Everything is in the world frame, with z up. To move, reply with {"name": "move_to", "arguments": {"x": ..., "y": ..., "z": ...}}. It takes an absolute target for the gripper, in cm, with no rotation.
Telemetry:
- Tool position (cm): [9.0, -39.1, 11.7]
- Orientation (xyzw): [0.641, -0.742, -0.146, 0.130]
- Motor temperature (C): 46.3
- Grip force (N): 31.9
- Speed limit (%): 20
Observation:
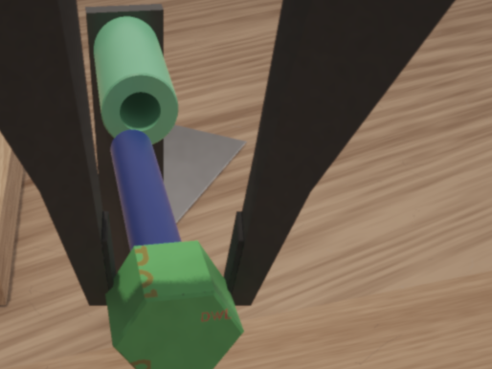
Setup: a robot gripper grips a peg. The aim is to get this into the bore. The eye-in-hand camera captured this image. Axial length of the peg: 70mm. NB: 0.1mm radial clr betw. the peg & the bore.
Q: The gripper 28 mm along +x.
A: {"name": "move_to", "arguments": {"x": 11.8, "y": -39.1, "z": 11.7}}
